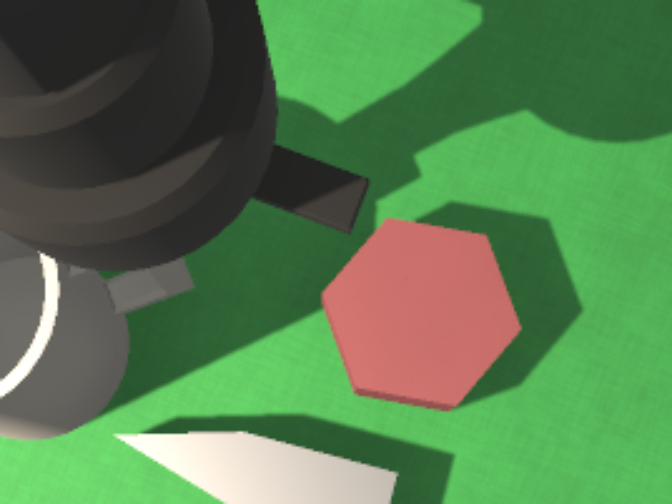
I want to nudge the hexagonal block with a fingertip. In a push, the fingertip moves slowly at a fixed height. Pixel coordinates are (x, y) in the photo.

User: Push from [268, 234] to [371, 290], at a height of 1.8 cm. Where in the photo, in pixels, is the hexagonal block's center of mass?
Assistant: [418, 317]

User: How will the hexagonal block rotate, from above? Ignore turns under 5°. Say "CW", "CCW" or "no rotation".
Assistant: no rotation
